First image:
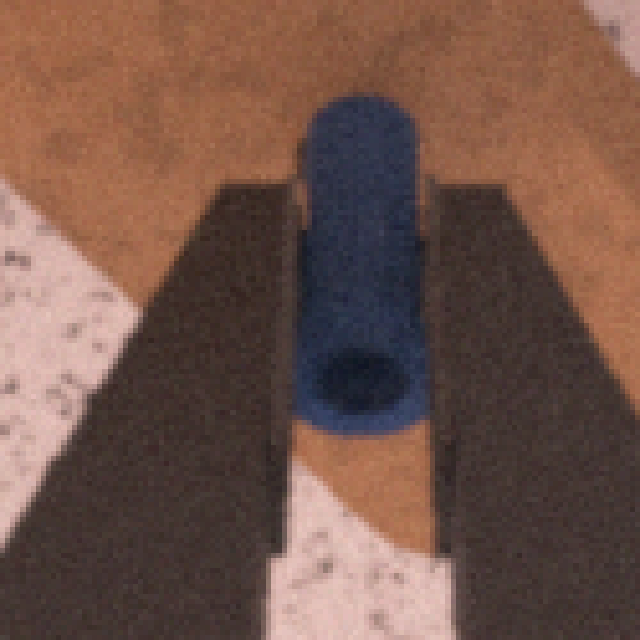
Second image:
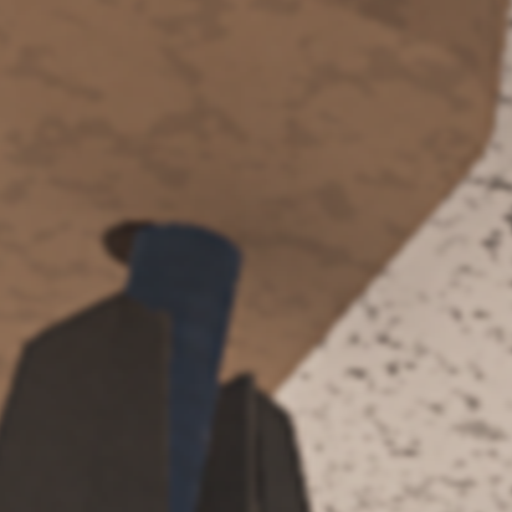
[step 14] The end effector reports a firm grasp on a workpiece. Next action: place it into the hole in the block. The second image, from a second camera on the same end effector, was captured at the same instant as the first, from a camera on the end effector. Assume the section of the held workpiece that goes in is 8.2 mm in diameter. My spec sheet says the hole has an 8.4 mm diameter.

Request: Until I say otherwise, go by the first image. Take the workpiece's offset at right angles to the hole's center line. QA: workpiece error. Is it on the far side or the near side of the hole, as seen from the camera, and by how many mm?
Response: Near side, 2.5 mm

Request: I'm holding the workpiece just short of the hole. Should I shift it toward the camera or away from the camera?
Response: I should shift it away from the camera.

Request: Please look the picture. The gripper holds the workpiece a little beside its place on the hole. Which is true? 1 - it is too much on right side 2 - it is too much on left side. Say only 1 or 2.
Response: 1

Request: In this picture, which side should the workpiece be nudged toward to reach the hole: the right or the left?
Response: It should be nudged toward the left.

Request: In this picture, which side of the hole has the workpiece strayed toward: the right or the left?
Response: It has strayed toward the right.
